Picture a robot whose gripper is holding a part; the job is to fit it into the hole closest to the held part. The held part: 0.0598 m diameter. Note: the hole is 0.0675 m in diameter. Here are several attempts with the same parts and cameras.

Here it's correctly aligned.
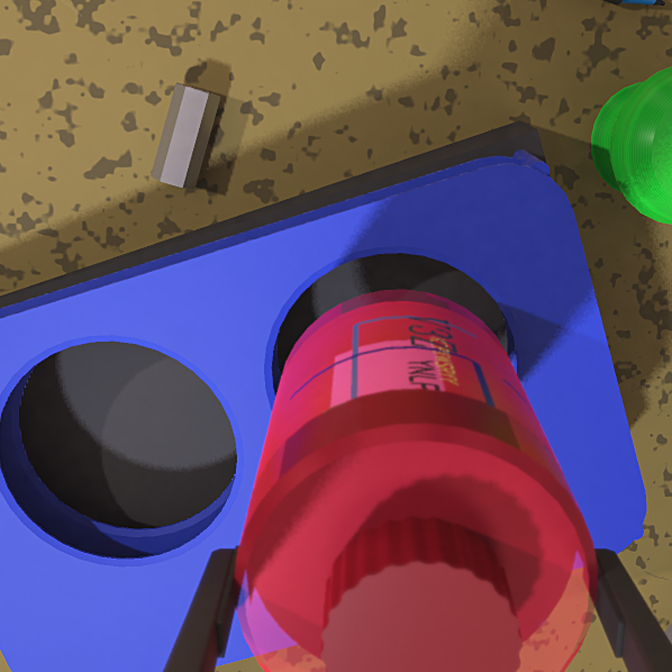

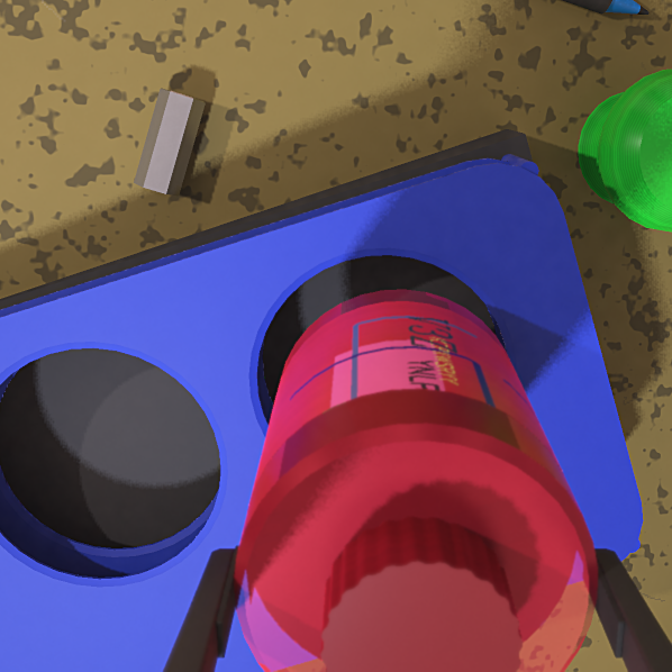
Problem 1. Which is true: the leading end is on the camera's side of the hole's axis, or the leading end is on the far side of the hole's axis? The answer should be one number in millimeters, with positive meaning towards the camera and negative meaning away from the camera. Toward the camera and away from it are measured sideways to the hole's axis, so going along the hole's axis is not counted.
-2

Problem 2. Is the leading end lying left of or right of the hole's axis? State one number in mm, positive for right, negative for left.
3

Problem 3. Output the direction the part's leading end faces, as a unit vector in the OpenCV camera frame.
[0.00, -0.25, 0.97]

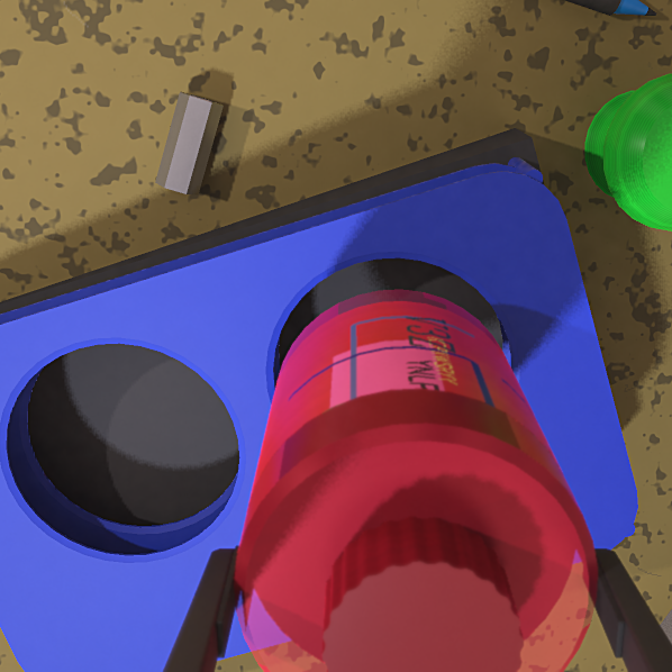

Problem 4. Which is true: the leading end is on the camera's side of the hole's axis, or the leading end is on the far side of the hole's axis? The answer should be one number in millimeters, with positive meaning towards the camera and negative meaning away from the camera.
3

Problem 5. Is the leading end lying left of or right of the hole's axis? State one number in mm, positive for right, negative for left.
0

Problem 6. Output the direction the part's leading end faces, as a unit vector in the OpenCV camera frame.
[-0.01, -0.25, 0.97]

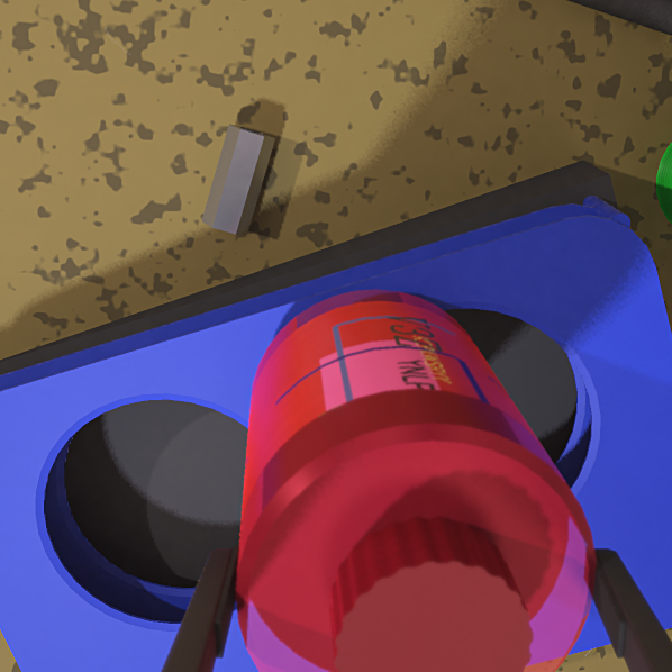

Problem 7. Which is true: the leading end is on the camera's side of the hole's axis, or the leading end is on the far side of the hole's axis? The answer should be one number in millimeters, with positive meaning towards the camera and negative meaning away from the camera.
14

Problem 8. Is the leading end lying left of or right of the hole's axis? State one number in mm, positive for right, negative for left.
-22

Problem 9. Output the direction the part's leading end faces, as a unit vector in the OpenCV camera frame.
[-0.10, -0.25, 0.96]

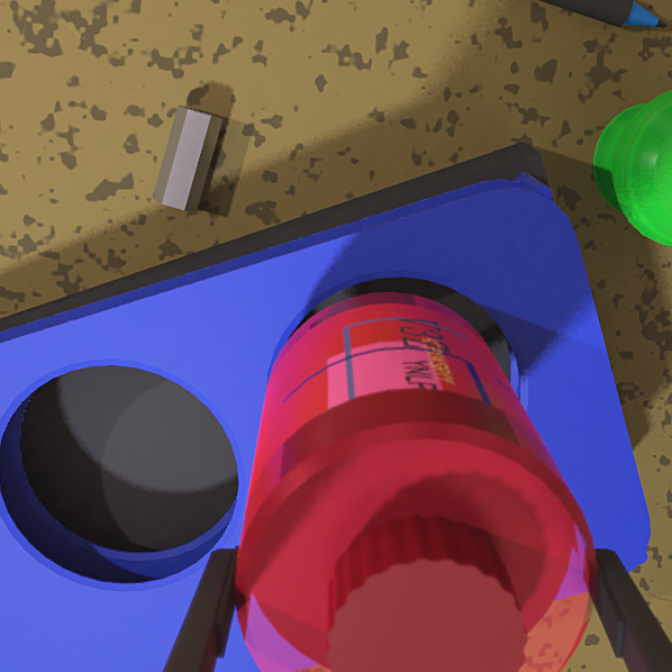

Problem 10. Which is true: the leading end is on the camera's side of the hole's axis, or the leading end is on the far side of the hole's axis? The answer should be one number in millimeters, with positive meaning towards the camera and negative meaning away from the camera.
5

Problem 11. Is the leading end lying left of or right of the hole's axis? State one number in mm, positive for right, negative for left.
-3

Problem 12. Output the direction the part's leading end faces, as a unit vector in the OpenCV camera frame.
[-0.05, -0.24, 0.97]

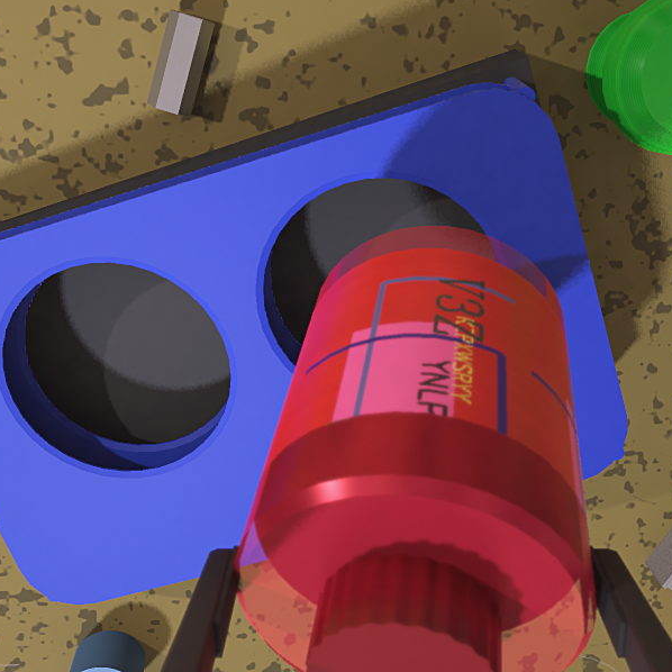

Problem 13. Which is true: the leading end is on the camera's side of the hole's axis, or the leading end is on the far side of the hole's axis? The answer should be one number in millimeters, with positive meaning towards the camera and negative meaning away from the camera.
3

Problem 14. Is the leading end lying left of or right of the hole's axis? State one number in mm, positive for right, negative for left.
14

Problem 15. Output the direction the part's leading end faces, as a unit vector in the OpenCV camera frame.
[0.13, -0.53, 0.83]

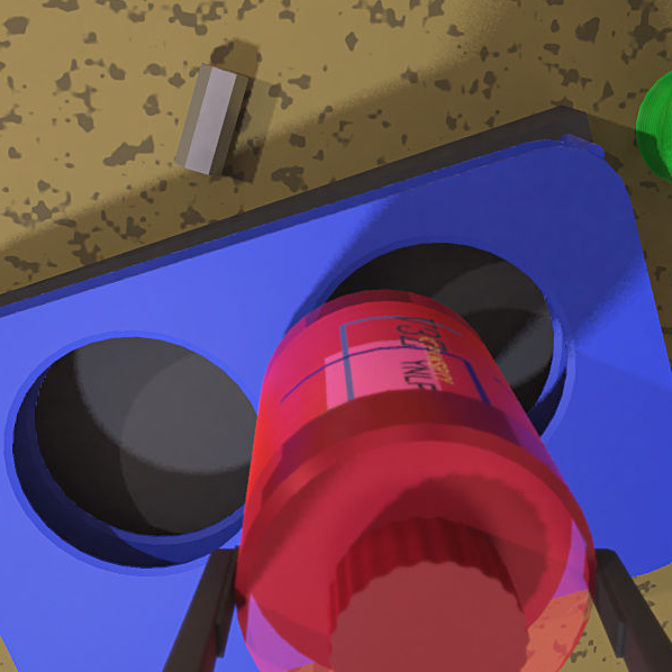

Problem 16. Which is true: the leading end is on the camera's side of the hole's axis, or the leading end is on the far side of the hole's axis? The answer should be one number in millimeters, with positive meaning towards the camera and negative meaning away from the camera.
-4

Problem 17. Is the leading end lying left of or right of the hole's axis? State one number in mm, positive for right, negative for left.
-15

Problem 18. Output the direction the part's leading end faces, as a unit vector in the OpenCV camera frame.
[-0.06, -0.25, 0.96]

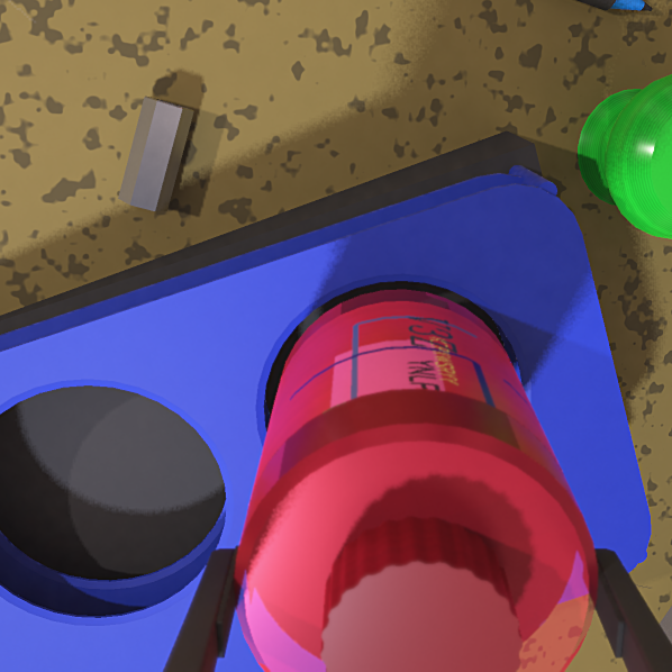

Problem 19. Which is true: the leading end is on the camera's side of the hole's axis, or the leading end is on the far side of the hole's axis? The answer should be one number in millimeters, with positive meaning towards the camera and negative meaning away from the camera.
3

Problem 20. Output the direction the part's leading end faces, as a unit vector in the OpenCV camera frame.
[0.00, -0.25, 0.97]
